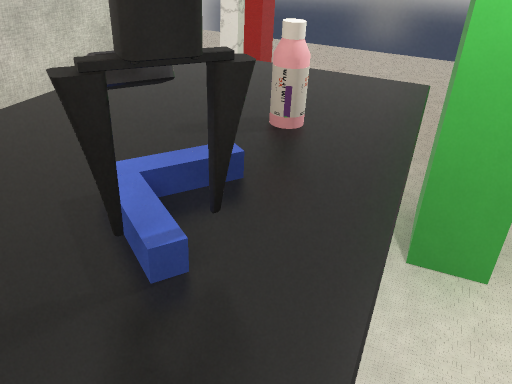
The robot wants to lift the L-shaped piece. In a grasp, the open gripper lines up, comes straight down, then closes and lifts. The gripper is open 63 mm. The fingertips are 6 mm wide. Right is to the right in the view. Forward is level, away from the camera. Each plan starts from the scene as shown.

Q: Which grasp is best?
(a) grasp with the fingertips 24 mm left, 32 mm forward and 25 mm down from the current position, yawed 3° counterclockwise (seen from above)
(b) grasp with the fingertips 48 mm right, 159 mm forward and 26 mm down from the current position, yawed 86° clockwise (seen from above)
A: (a)
